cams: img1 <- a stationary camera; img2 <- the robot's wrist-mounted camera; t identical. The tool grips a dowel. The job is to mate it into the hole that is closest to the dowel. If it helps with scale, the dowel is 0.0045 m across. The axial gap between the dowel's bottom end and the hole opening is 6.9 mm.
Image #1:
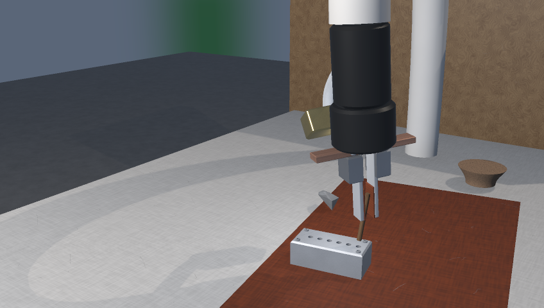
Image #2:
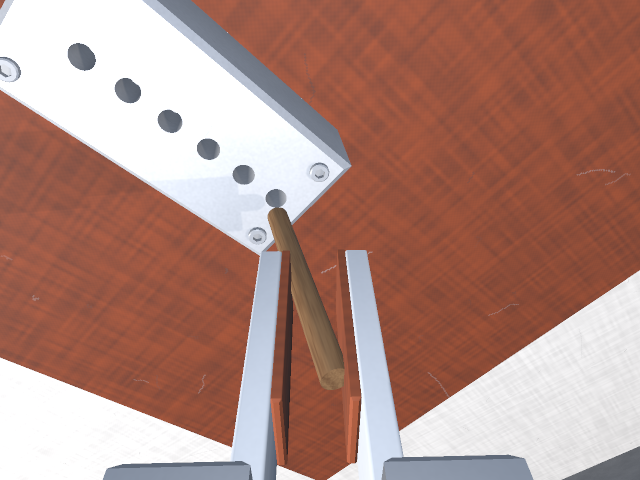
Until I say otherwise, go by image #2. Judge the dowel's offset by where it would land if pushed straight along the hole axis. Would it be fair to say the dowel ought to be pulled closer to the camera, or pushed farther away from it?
pulled

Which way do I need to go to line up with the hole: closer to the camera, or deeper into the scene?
Closer to the camera.

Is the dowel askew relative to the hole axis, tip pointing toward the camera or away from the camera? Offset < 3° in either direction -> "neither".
neither
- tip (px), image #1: (359, 240)
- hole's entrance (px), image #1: (358, 246)
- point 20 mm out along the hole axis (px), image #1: (359, 226)
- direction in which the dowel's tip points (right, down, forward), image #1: [-0.13, 0.95, 0.27]
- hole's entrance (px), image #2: (276, 198)
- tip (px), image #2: (277, 216)
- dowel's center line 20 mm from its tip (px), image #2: (296, 269)
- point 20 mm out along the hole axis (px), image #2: (279, 247)
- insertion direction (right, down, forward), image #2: [-0.11, -0.56, 0.82]
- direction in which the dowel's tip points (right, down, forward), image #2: [-0.25, -0.55, 0.80]
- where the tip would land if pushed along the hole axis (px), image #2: (276, 200)
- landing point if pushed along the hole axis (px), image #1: (358, 246)

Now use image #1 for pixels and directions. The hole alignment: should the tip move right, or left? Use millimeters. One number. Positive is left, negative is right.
0.3
